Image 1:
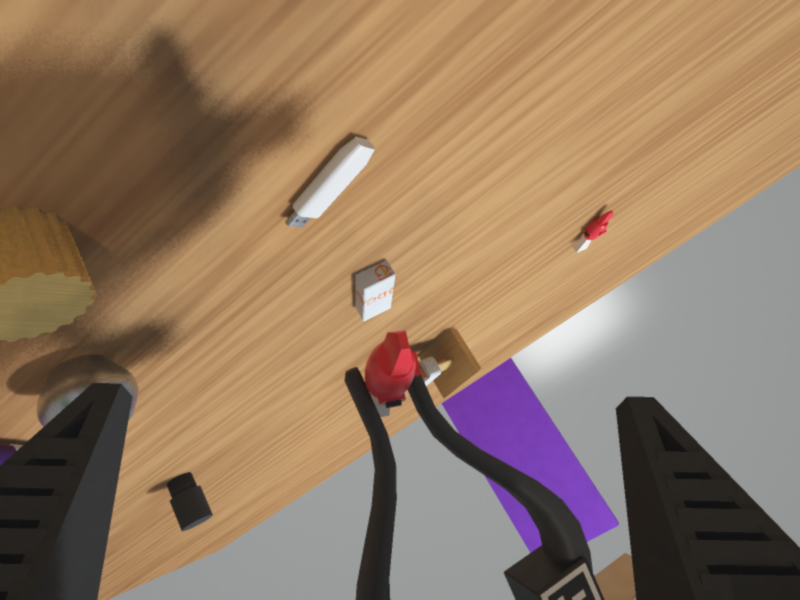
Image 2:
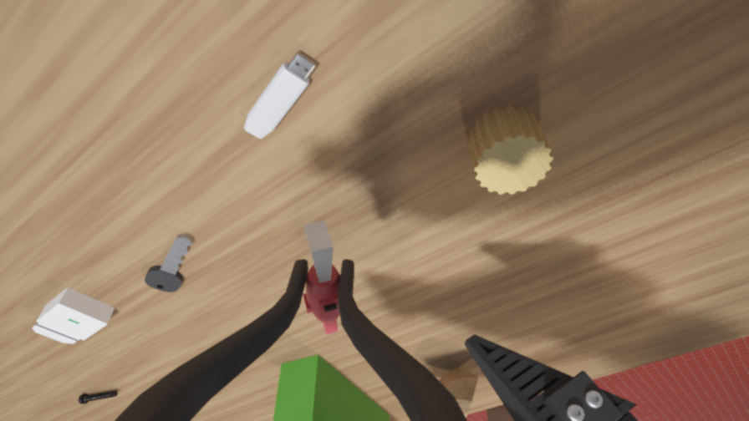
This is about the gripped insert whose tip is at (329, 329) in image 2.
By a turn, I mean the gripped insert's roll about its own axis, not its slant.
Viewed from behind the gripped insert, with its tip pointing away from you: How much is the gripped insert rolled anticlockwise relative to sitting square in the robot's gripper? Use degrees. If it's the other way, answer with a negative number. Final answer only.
18
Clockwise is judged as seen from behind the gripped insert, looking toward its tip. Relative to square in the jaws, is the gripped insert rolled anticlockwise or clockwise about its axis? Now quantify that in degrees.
18° anticlockwise
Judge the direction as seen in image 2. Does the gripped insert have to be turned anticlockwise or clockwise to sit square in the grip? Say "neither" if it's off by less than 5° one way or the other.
Clockwise
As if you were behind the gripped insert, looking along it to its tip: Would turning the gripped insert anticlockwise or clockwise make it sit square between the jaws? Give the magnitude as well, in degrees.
18° clockwise
